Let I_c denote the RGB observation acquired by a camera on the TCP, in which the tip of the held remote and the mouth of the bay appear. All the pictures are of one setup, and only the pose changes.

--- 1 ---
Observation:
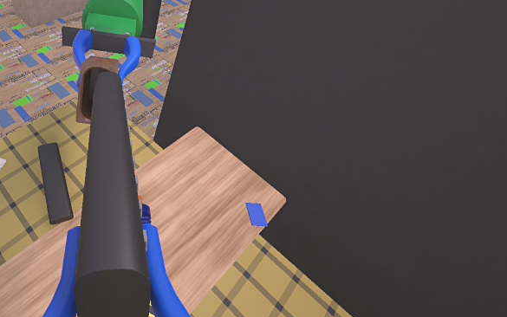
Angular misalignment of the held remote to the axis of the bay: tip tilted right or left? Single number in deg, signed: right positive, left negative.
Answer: -3
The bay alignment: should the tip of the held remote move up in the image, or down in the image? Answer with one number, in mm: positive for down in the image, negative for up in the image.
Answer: 0.0
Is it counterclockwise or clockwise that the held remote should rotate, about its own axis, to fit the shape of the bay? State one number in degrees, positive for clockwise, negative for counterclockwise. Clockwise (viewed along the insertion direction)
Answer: 9

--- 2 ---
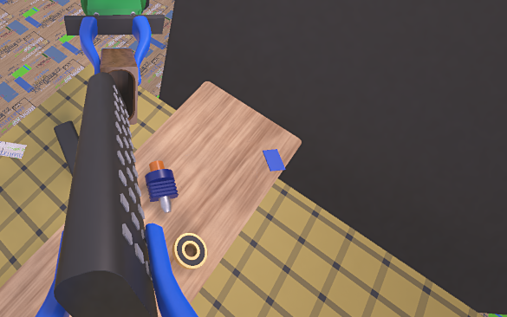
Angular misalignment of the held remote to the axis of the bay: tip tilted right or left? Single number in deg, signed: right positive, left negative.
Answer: 0
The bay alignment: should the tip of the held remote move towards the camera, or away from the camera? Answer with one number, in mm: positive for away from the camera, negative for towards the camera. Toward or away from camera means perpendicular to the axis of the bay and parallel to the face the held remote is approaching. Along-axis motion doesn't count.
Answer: 1.1
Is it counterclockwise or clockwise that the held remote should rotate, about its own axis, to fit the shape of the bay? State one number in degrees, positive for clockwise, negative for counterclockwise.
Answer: 23
